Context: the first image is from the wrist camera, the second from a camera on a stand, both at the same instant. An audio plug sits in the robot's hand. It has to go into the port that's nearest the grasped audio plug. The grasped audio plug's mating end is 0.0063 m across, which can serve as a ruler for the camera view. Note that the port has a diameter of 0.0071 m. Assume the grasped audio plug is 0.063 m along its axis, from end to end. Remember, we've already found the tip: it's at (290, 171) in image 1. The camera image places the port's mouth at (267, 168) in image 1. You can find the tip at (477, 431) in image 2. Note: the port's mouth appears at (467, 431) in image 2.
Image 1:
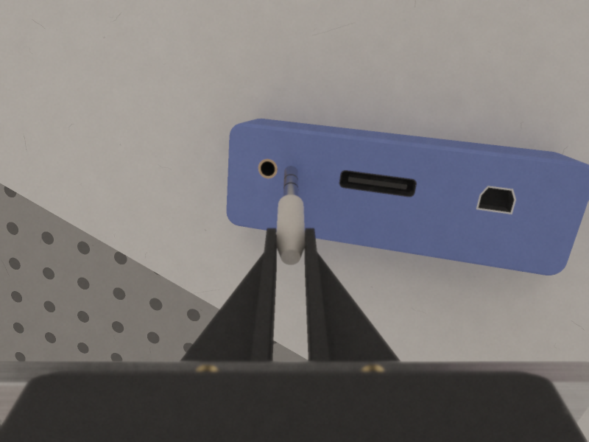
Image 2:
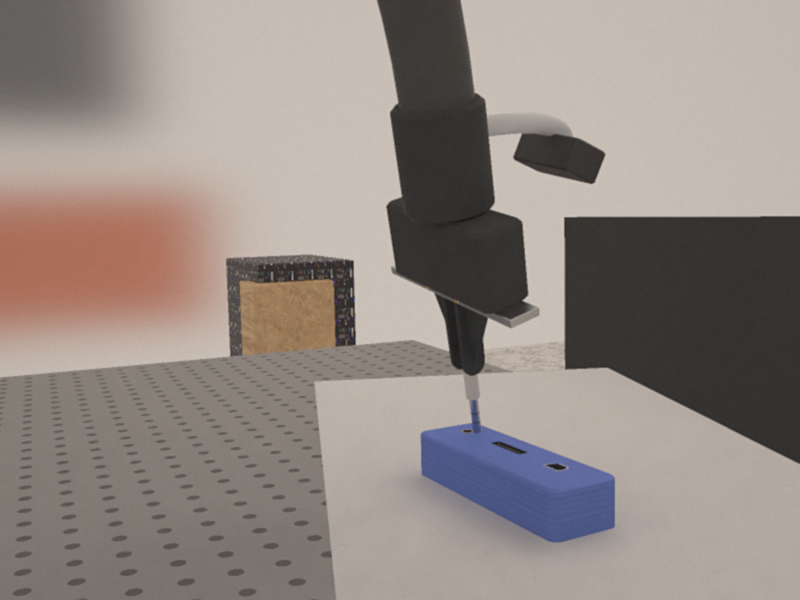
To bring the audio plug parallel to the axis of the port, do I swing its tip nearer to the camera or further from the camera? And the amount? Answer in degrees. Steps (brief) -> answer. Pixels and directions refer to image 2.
If it were straight, the audio plug would be seen about 75° from end-on
It's seen about 56° from end-on
Its tail end leans 75 - 56 = 19° nearer to the camera, so its tip points further from the camera
Answer: 19° nearer
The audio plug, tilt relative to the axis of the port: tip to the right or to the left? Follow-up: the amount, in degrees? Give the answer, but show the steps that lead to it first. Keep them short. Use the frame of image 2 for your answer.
Tip at (477, 431)
30 mm back along its center line: (473, 396)
If it were straight, that would be at (476, 390)
The difference has a component of 3.8 px to the left
At about 1.4 px/mm, that's 3.8 / 1.4 = 2.7 mm
Its tail end leans asin(2.7 / 30) = 5° that way, so its tip points to the right
Answer: 5° right
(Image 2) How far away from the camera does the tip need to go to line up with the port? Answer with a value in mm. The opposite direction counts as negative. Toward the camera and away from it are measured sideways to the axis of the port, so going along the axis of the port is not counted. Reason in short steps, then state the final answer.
Image 2: tip at (477, 431), port at (467, 431)
Image 1: tip at (290, 171), port at (267, 168)
Let g be the gap along the axis, d the offset away from image 2's camera, and s the offset to the right in image 2
s ≈ 7.1 mm
In image 2 it looks -0.3 mm out along the axis: 0.97 g + 0.26 d = -0.3
In image 1 it looks 7.0 mm across the axis (down is positive): -0.97 d - 0.26 s = 7.0
Solving: g = 2.1 mm, d = -9.1 mm
Answer: 9.1
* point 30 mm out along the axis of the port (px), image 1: (248, 182)
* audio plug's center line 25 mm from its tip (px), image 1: (290, 199)
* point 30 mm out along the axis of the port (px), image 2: (466, 391)
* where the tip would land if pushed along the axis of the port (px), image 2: (477, 434)
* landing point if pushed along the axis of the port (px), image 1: (291, 170)
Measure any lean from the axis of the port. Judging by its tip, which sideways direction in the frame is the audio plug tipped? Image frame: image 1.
Left
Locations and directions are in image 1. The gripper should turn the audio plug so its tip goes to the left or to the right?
So the tip goes to the right.
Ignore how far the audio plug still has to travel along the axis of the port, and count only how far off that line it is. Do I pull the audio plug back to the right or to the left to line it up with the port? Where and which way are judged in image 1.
left
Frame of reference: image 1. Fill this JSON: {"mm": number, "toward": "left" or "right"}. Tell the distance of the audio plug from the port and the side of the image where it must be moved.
{"mm": 11.6, "toward": "left"}
